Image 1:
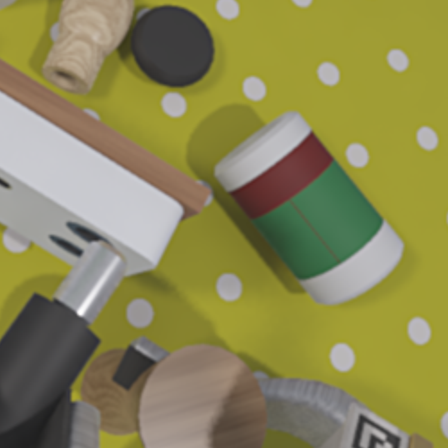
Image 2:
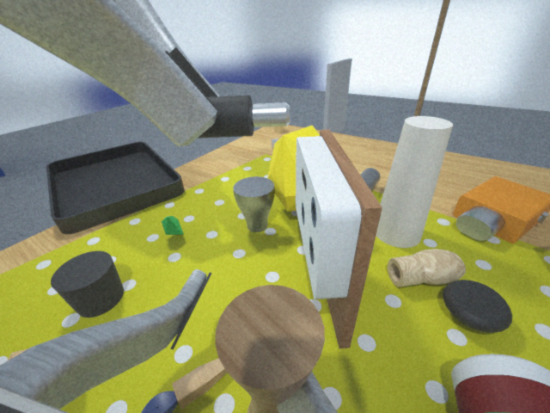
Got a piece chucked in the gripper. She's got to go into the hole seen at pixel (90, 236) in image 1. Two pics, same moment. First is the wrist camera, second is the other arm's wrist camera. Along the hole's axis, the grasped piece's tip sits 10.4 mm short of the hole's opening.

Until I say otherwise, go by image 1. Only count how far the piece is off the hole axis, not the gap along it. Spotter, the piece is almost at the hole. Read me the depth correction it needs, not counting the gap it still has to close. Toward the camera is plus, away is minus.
-42.2 mm

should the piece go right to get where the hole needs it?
no

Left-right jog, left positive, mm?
5.3 mm

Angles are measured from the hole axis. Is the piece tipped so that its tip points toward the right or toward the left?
Its tip points toward the right.
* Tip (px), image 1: (113, 250)
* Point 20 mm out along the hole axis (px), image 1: (49, 310)
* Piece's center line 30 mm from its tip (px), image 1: (10, 399)
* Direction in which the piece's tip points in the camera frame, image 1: [0.57, -0.76, 0.32]
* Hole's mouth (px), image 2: (313, 212)
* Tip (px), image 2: (289, 114)
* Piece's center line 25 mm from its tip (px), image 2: (221, 117)
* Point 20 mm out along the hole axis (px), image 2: (268, 214)
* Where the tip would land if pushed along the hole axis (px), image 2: (318, 112)
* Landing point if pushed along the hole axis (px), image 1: (139, 201)

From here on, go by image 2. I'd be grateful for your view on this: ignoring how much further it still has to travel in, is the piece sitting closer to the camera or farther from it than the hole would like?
closer

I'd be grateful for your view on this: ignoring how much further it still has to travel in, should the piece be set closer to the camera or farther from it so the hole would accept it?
farther
